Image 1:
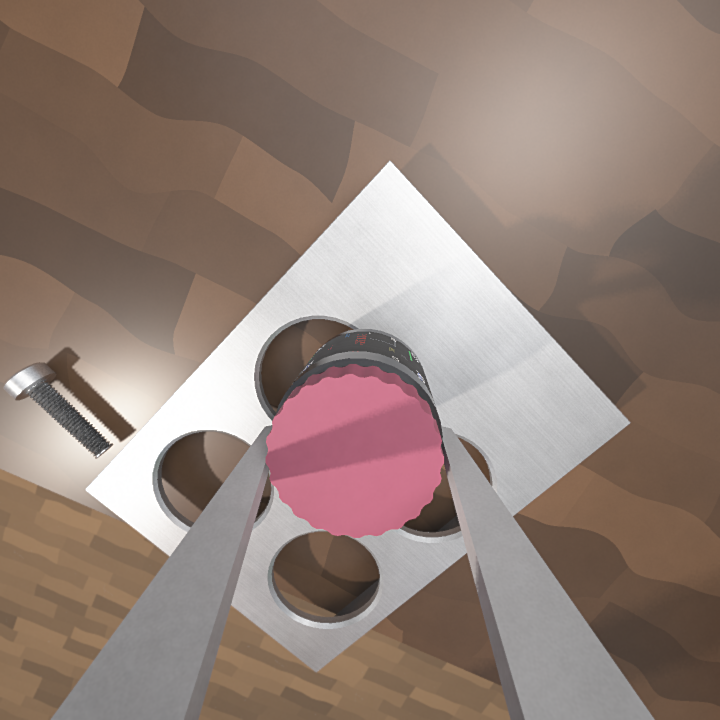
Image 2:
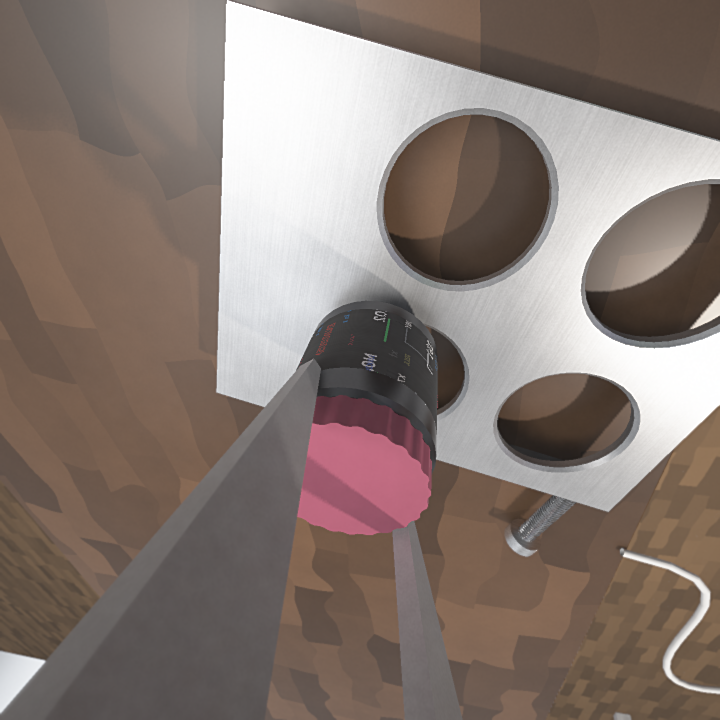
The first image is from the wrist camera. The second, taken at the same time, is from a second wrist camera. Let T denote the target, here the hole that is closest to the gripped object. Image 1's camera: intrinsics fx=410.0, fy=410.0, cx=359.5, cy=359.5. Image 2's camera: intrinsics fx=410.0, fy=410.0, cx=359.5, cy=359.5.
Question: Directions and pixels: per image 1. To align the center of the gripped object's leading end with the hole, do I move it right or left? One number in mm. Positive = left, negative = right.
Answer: 23

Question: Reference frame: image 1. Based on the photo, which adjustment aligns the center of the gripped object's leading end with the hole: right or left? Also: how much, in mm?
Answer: 23 mm left

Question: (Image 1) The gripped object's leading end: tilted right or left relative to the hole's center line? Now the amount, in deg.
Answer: 2.0° right

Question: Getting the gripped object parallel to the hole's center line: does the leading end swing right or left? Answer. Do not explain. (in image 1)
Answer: left

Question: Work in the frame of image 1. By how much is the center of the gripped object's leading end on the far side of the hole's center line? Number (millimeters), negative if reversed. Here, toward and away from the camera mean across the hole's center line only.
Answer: -6

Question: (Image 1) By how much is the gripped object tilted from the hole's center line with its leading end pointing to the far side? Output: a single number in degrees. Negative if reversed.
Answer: -0.8
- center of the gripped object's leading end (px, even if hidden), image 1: (365, 387)
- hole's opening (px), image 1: (319, 381)
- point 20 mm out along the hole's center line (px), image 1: (314, 393)
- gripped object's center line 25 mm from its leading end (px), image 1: (362, 406)
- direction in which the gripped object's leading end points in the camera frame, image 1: [0.06, -0.24, 0.97]
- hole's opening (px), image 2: (400, 377)
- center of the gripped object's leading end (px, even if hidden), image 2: (373, 355)
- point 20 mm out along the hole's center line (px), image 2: (396, 403)
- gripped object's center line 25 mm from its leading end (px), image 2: (365, 389)
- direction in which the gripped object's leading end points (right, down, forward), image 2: [0.16, -0.58, 0.80]
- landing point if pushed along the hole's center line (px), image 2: (377, 342)
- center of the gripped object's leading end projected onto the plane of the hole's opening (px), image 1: (365, 381)
